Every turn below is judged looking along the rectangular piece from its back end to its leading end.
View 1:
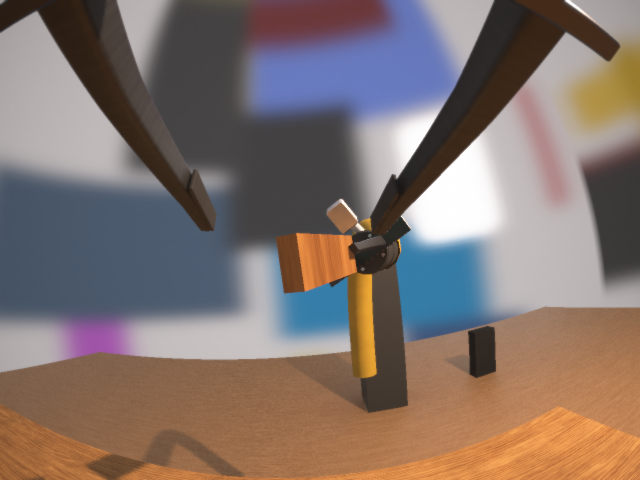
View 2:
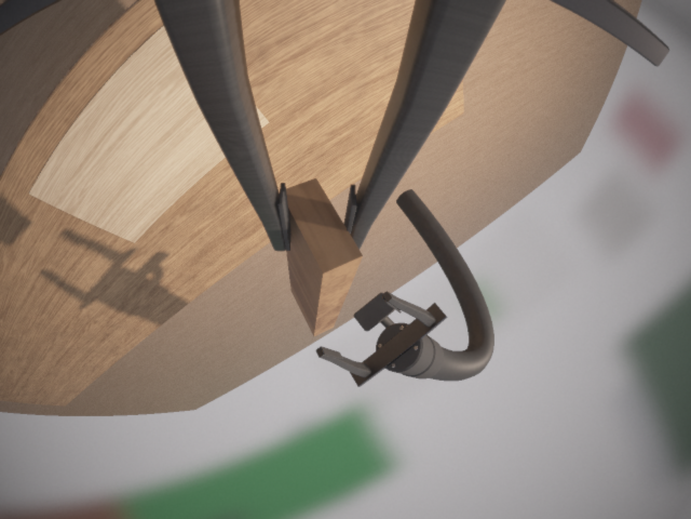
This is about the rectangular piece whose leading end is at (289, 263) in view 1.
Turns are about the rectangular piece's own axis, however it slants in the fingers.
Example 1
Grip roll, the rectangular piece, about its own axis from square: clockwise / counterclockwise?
counterclockwise
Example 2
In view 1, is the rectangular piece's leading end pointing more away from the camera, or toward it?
toward
